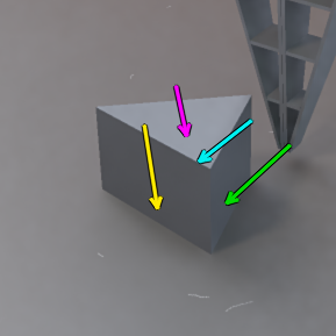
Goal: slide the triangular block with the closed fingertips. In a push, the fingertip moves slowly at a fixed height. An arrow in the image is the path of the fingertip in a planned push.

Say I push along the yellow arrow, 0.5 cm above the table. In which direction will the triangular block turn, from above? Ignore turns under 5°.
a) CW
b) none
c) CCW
c
